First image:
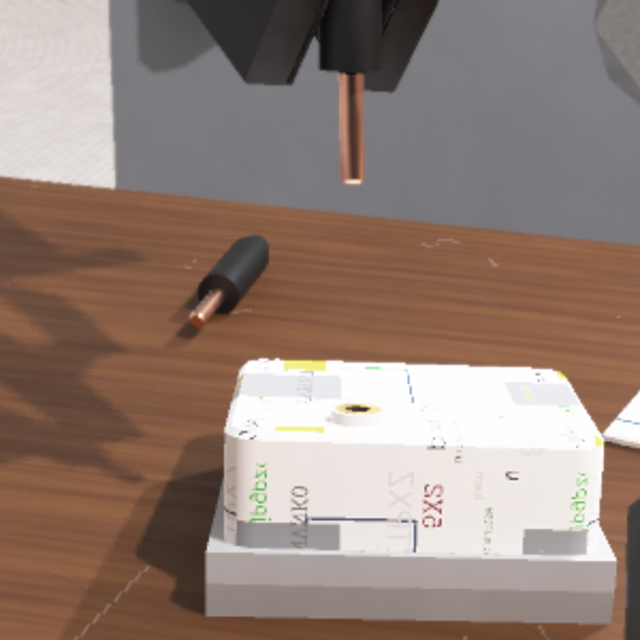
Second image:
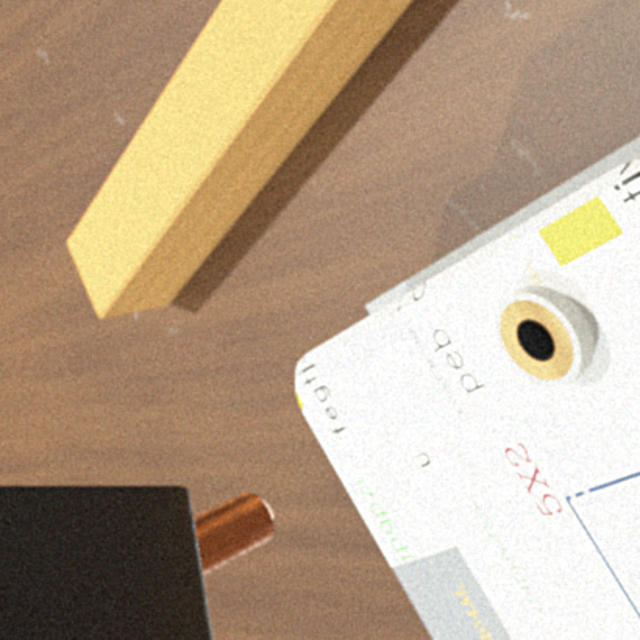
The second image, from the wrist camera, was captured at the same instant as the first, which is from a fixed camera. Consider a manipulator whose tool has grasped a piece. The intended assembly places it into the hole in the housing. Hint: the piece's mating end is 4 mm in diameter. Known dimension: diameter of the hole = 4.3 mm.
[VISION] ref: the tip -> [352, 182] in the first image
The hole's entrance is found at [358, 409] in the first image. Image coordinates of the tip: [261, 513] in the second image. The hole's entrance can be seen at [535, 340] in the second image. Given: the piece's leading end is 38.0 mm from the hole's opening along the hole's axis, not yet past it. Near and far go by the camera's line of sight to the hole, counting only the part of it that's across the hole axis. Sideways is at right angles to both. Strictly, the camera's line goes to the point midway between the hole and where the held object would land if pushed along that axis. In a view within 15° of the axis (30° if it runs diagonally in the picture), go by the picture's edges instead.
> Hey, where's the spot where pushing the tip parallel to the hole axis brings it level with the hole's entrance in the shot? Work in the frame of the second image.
[555, 340]
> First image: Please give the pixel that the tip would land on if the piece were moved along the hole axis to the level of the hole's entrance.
[345, 407]
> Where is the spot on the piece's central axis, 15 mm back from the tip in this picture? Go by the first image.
[351, 88]
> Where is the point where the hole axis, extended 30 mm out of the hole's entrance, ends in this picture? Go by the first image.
[364, 232]
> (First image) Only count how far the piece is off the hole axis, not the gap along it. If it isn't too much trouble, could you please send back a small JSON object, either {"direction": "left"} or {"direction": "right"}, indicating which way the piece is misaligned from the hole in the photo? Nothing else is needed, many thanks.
{"direction": "left"}
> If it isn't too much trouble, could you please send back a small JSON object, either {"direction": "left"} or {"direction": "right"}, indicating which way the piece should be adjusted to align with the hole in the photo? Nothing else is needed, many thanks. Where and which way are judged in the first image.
{"direction": "right"}
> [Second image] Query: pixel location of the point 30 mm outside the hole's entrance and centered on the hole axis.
[312, 469]
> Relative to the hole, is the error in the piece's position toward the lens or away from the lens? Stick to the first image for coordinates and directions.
Away from the lens
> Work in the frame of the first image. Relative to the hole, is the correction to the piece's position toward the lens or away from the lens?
Toward the lens
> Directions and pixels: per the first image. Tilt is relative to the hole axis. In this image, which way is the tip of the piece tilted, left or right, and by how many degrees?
Right, 2.6 degrees
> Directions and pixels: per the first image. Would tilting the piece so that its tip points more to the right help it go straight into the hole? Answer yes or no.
no
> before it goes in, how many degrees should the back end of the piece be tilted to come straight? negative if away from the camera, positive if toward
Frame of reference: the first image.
-2.4°
